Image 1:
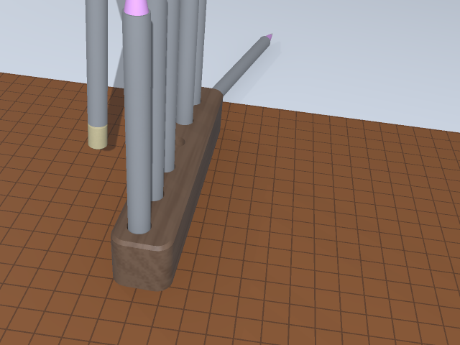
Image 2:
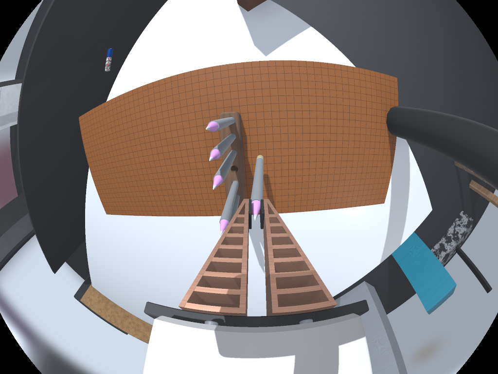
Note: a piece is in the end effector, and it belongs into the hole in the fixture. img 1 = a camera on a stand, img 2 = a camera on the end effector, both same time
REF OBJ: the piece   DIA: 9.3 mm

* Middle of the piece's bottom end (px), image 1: (97, 145)
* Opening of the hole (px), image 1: (174, 141)
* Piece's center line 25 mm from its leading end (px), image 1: (97, 101)
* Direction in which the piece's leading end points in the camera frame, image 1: [-0.13, 0.81, 0.57]
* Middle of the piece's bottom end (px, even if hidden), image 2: (260, 158)
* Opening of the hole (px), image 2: (234, 169)
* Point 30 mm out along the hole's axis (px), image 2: (231, 176)
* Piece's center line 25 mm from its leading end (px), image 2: (259, 164)
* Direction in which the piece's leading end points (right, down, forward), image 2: [0.08, -0.44, 0.89]
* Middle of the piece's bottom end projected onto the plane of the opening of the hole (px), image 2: (260, 158)
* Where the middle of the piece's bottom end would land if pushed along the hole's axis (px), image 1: (97, 146)
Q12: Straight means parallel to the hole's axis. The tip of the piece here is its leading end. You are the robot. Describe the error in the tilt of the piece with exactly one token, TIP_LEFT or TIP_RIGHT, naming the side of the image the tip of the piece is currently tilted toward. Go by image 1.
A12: TIP_LEFT
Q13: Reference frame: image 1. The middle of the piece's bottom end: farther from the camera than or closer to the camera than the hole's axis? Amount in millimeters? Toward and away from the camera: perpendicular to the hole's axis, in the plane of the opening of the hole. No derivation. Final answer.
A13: 3.6 mm closer
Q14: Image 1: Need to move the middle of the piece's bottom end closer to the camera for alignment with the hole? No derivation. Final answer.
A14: No
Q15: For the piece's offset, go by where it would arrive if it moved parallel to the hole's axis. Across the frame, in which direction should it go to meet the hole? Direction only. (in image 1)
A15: right
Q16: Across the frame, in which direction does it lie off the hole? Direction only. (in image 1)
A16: left
